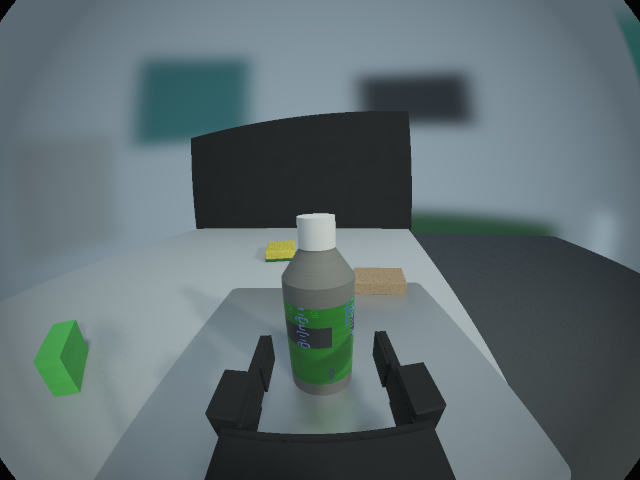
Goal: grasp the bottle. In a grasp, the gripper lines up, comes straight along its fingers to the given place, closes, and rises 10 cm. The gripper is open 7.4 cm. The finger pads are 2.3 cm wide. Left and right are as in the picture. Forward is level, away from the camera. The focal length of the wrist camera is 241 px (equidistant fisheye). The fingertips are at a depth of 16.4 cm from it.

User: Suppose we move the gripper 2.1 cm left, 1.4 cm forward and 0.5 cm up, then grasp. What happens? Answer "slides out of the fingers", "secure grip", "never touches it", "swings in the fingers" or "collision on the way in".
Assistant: collision on the way in

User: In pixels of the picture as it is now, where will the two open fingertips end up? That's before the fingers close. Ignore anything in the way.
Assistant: (249, 330) and (343, 330)

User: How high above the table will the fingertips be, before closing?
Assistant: 6.4 cm

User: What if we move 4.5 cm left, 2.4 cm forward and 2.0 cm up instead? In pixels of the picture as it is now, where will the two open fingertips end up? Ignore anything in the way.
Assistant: (223, 308) and (312, 308)

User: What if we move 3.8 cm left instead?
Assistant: (226, 344) and (322, 346)

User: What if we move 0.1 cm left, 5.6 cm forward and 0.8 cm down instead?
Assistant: (283, 318) and (360, 315)

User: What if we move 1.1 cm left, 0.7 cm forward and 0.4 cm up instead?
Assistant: (260, 337) and (358, 335)
